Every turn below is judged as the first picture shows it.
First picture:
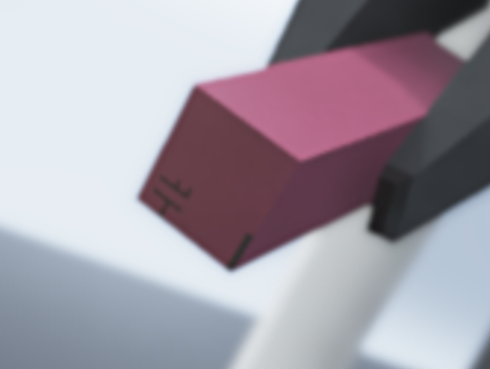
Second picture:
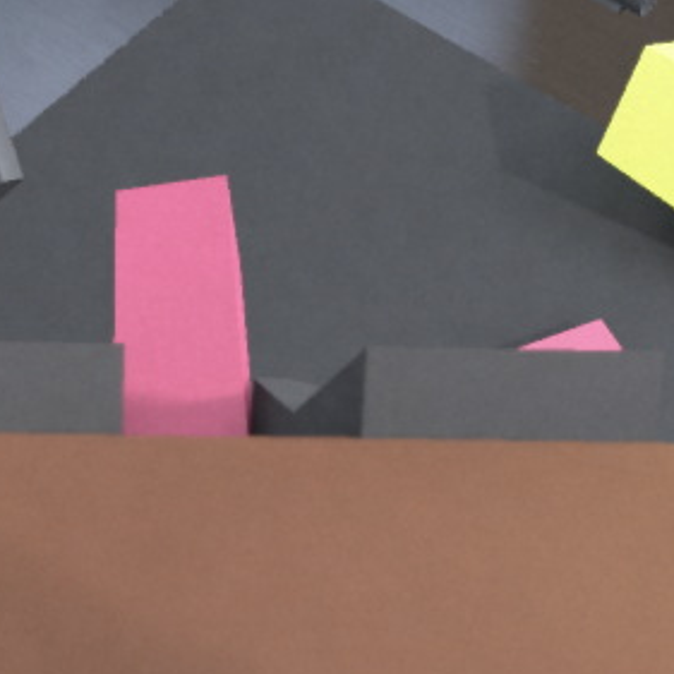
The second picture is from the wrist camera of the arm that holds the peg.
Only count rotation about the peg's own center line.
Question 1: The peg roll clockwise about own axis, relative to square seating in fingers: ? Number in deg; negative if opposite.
10.8

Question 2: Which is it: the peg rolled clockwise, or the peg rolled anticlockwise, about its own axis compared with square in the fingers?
clockwise

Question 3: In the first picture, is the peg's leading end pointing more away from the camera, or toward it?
toward
